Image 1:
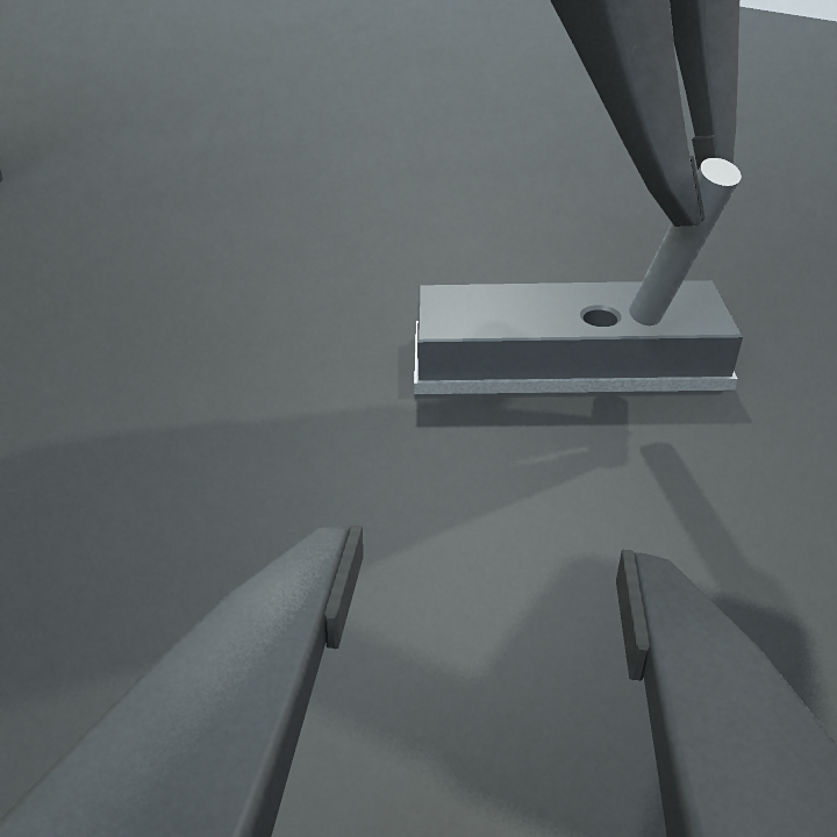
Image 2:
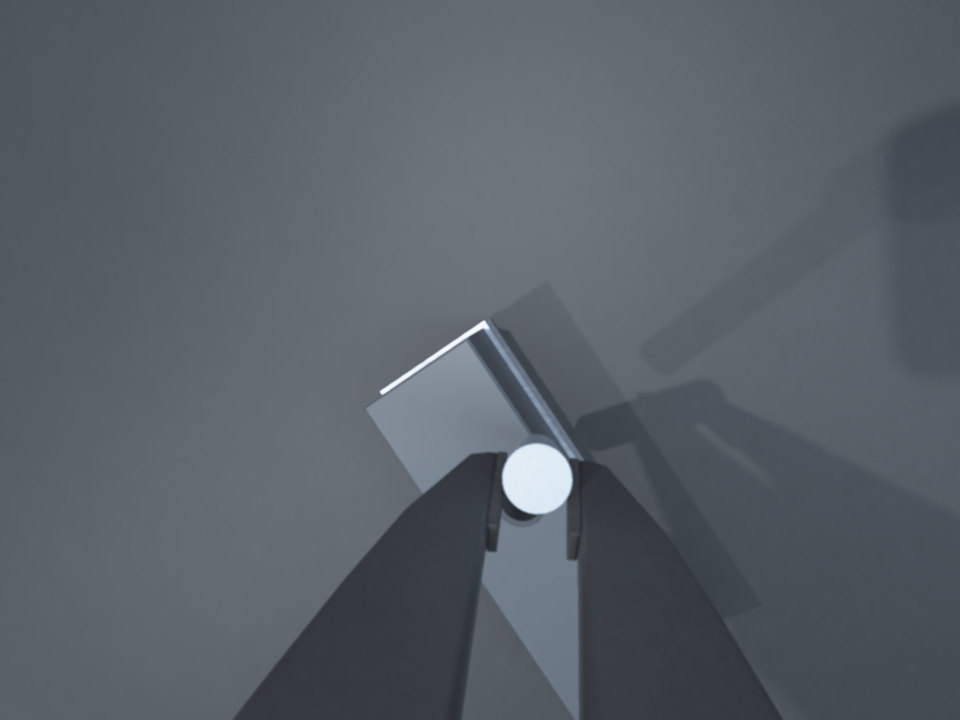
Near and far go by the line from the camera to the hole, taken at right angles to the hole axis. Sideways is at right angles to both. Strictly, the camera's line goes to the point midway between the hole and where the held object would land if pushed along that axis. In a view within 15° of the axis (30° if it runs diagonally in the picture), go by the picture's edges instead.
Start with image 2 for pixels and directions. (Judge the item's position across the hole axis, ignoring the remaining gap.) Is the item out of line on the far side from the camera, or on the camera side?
On the camera side, 15.1 mm.
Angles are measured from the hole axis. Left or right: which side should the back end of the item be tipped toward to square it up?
Left
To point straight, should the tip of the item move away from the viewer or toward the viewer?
toward
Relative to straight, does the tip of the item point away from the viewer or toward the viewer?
away
